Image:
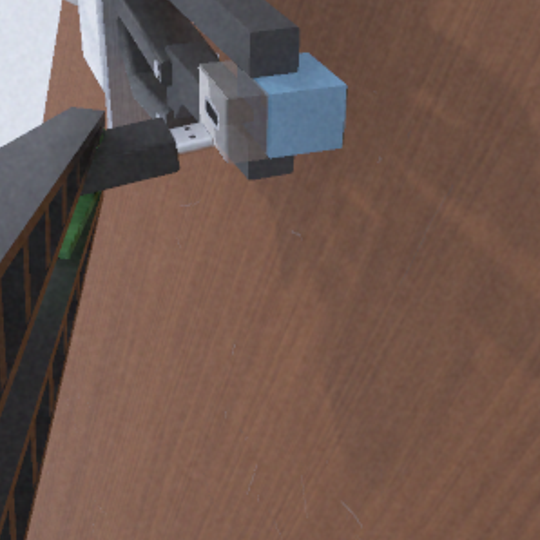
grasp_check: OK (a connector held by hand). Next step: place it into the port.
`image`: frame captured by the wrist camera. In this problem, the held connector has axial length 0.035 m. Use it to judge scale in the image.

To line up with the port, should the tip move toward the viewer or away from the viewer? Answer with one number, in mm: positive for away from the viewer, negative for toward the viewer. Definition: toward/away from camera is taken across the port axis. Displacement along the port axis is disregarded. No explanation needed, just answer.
5.3

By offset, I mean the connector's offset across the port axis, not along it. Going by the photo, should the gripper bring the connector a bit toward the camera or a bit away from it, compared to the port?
A bit away from the camera, 5.3 mm.

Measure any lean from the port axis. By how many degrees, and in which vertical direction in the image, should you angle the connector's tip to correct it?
6° down

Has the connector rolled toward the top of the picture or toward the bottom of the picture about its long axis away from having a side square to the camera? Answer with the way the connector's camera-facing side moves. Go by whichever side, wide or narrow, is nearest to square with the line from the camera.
down

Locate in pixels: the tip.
[208, 134]

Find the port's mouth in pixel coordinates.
[211, 112]

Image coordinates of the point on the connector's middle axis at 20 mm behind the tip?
[101, 159]

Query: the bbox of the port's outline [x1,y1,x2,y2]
[205, 100, 218, 125]

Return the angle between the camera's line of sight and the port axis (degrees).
76°

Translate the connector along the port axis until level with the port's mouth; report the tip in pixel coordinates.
[221, 132]
